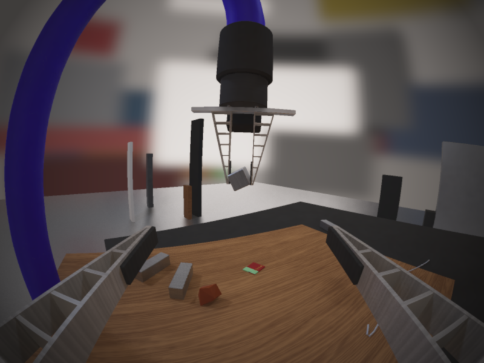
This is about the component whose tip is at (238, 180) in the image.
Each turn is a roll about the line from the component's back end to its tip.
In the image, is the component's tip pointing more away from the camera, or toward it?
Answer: Toward
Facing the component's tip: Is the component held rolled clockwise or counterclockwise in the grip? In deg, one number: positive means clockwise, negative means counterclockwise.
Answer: -27
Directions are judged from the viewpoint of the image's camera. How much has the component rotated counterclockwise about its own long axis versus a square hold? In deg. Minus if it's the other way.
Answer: 27
